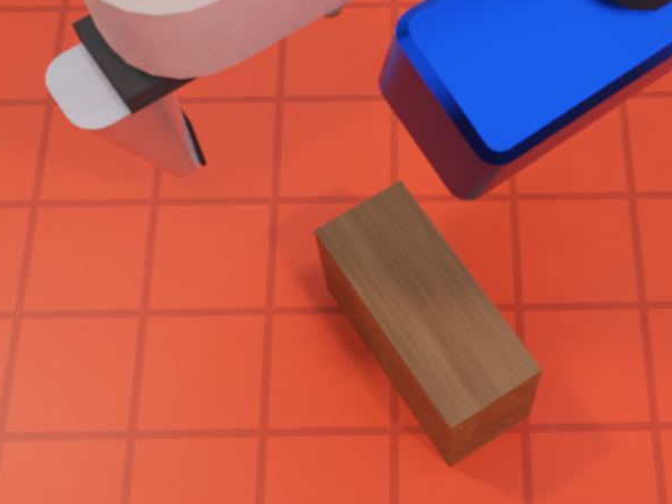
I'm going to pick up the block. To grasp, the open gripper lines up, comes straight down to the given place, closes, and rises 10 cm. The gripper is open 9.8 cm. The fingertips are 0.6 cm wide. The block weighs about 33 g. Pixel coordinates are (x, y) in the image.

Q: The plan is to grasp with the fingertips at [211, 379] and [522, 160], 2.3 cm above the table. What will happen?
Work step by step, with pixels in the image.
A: Way in: clear.
The fingers overlap it by 1.3 cm from their tips.
Width at the pads: 2.4 cm
Once gripped, the pads press on it head-on.
Weight: about 33 g
Center of mass: [425, 325], 2.0 cm horizontally from the middle of where it's gripped
The pads can hold that.
Answer: It's held firmly, and lifts cleanly.
